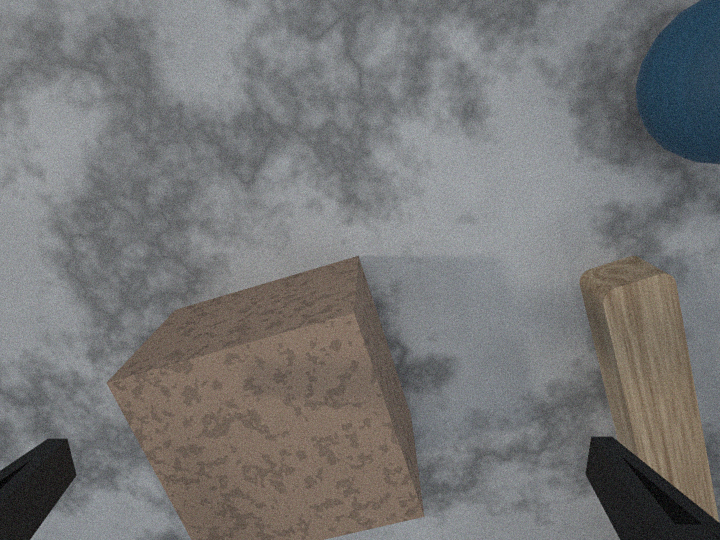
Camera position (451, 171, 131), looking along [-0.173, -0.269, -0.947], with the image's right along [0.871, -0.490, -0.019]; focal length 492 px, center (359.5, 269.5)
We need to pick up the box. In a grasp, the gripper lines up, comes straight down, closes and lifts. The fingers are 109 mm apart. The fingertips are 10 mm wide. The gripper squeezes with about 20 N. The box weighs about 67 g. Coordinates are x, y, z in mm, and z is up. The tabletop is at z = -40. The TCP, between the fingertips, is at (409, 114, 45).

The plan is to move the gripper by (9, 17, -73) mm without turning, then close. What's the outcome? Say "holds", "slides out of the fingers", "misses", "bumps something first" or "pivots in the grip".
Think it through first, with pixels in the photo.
Open fingertips: (181, 265) and (502, 261)
Their height above the table: 12 mm
Way in: clear.
The fingers overlap it by 39 mm from their tips.
They meet a corner or a slope.
That's too steep for friction to hold.
Answer: slides out of the fingers

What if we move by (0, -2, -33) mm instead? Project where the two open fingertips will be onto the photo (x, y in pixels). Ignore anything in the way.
(145, 383) and (541, 380)

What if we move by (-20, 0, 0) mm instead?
(3, 492) and (500, 491)

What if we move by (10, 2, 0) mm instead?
(102, 429) and (632, 427)

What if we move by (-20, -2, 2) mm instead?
(3, 503) and (506, 502)
